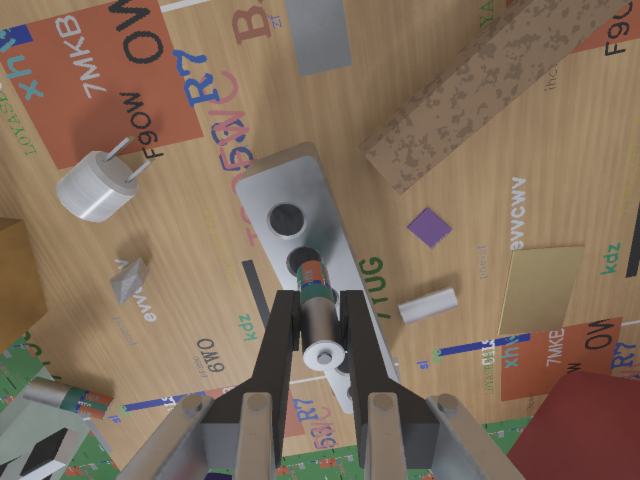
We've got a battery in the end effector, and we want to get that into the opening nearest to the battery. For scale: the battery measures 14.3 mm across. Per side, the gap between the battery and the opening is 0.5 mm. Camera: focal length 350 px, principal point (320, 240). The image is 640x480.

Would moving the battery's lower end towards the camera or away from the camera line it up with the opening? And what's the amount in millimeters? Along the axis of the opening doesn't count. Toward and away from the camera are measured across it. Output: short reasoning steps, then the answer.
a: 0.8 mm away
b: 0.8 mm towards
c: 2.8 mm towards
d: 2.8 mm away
Tip at (312, 273), opening at (305, 263)
Gap along the axis ≈ 4.7 mm
Pushed straight in, it lands at (312, 268)
Its miss has a component of 5.2 px away from the camera
Scale that way ≈ 1.88 px/mm
Offset = 5.2 / 1.88 = 2.8 mm
So: c

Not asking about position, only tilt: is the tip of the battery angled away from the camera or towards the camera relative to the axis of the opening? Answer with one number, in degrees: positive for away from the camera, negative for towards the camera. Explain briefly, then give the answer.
Tip at (312, 273)
50 mm back along its center line: (324, 356)
If it were straight, that would be at (313, 350)
The difference has a component of 6.5 px away from the camera
At about 2.34 px/mm, that's 6.5 / 2.34 = 2.8 mm
Its rear end leans asin(2.8 / 50) = 3° that way, so its tip points towards the camera
So: -3

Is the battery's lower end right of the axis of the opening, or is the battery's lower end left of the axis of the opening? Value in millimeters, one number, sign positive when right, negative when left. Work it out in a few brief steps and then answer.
Tip at (312, 273), opening at (305, 263)
Gap along the axis ≈ 4.7 mm
Pushed straight in, it lands at (312, 268)
Its miss has a component of 7.0 px right
Scale that way ≈ 2.14 px/mm
Offset = 7.0 / 2.14 = 3.3 mm
So: 3.3

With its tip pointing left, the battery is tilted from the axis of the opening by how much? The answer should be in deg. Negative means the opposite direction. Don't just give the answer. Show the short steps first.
Tip at (312, 273)
50 mm back along its center line: (324, 356)
If it were straight, that would be at (313, 350)
The difference has a component of 11.3 px right
At about 3.04 px/mm, that's 11.3 / 3.04 = 3.7 mm
Its rear end leans asin(3.7 / 50) = 4° that way, so its tip points left
So: 4
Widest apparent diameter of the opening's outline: 33 px
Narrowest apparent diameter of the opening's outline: 29 px
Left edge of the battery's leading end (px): (296, 274)
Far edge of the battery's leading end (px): (312, 286)
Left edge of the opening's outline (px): (288, 262)
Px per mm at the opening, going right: 2.1
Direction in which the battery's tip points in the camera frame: [-0.10, -0.47, 0.88]
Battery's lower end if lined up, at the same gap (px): (305, 268)
